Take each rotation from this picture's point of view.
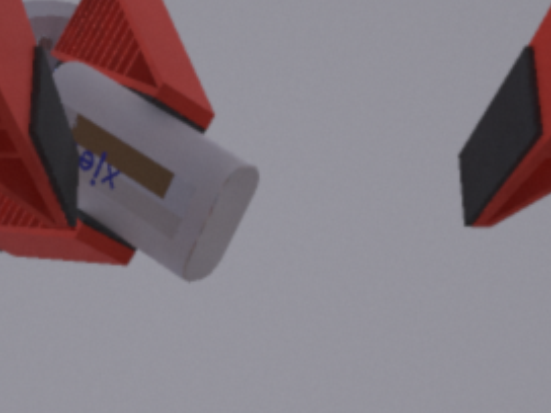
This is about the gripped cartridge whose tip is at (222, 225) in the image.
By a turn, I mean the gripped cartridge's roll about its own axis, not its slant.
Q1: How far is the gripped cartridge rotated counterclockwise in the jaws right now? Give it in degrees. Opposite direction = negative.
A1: 13.4
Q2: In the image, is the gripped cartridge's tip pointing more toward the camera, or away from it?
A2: toward
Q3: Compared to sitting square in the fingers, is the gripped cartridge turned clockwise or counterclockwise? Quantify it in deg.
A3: 13.4° counterclockwise
